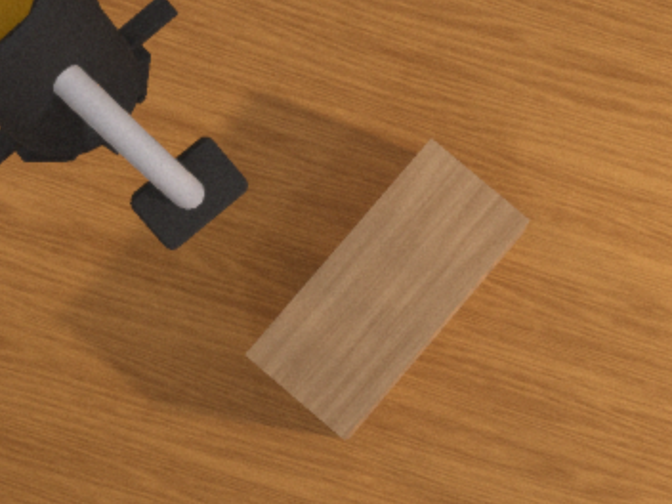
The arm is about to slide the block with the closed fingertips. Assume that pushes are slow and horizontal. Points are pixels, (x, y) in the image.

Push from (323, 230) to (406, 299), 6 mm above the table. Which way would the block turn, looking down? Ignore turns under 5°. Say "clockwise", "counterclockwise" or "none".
clockwise
